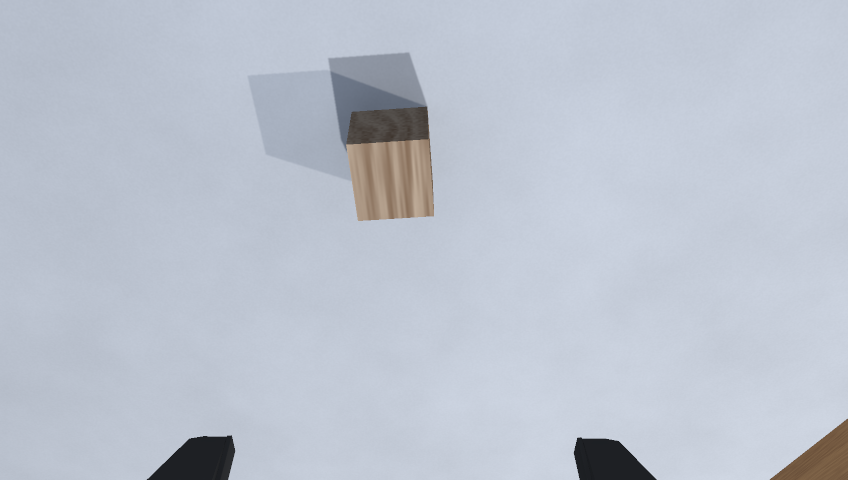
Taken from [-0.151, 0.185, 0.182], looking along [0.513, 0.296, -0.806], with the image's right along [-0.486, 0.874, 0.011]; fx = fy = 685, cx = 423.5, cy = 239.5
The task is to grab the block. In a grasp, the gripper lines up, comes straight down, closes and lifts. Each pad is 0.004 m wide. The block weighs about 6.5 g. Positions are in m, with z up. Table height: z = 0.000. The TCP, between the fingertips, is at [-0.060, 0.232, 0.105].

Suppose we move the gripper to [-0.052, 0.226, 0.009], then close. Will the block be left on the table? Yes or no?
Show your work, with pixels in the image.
Open fingertips: [273, 182] and [481, 185]
Their height above the table: 0.009 m
Way in: clear.
The fingers overlap it by 0.011 m from their tips.
Width at the pads: 0.021 m
Once gripped, the pads press on it head-on.
Weight: about 6.5 g
Center of mass: [392, 163], 0.007 m horizontally from the middle of where it's gripped
The pads can hold that.
Answer: No

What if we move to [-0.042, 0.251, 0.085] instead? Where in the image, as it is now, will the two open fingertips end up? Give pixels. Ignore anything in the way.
[306, 440] and [579, 442]
